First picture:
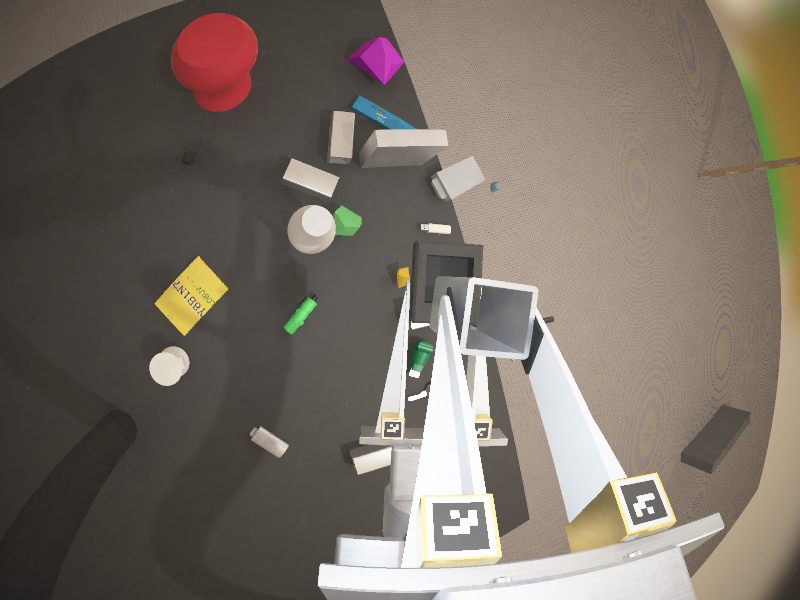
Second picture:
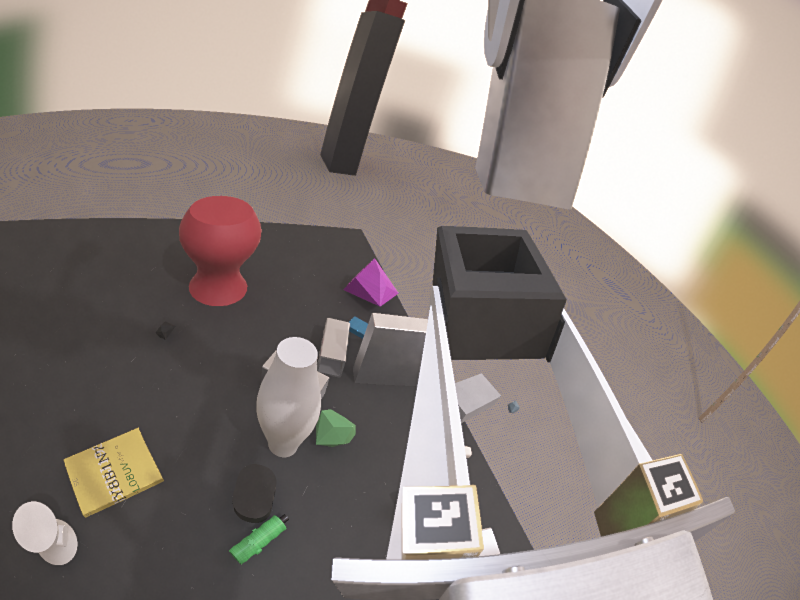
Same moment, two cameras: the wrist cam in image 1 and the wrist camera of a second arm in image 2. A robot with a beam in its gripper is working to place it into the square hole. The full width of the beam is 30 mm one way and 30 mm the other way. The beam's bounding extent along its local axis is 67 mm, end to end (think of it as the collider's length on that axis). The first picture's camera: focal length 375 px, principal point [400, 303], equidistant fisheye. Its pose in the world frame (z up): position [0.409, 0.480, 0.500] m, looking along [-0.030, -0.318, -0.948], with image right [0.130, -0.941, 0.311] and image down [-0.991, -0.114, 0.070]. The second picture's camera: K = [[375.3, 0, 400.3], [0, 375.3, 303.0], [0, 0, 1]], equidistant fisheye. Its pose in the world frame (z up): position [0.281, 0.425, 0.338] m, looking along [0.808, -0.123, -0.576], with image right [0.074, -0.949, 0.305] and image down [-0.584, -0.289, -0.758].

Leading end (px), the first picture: [458, 305]
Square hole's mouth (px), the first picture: [449, 280]
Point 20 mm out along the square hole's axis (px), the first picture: [454, 280]
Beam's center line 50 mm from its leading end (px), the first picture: [486, 315]
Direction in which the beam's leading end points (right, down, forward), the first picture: [-0.10, -0.08, 0.99]
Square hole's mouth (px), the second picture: [496, 252]
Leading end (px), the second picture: [521, 185]
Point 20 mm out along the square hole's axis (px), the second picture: [504, 209]
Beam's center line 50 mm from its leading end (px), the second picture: [550, 45]
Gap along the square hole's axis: 35.5 mm
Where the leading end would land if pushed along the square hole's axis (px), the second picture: [504, 270]
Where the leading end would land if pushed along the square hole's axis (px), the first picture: [448, 301]
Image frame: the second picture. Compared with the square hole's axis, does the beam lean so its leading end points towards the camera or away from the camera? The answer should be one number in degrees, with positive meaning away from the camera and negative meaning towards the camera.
-1
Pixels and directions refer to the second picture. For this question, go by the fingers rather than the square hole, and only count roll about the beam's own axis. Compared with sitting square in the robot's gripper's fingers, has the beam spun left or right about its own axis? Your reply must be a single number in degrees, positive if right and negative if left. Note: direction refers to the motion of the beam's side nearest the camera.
-4
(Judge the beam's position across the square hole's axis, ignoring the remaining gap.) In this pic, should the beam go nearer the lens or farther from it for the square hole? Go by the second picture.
Farther
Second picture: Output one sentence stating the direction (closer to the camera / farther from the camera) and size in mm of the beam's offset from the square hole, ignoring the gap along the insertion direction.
The beam is 13.1 mm closer to the camera.
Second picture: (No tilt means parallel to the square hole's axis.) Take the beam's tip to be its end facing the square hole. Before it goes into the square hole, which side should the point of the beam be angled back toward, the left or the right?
It should be angled back toward the right.
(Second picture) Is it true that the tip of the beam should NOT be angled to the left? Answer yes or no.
yes
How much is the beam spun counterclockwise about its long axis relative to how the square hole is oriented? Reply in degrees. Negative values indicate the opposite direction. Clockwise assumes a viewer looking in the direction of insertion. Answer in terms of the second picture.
-4
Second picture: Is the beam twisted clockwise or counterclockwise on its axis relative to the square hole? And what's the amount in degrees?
Clockwise, 4°
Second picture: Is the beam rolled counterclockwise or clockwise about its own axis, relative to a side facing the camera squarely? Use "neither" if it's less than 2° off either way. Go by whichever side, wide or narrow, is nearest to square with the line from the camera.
Counterclockwise
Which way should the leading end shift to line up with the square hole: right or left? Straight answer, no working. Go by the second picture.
Left
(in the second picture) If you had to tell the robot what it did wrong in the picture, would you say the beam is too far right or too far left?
I'd say it's too far right.
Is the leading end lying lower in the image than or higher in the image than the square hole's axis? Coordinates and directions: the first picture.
Lower
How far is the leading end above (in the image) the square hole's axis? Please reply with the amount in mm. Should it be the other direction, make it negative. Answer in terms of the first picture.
-13.9
